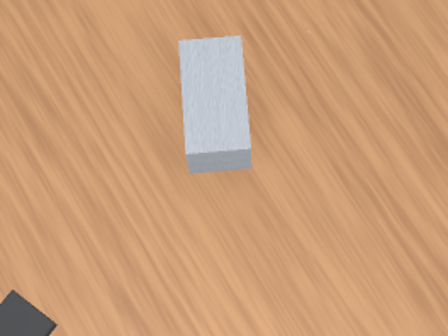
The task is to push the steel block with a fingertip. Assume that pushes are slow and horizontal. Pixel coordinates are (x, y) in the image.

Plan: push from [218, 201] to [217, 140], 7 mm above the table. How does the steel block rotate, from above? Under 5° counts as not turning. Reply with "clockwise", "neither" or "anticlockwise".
neither
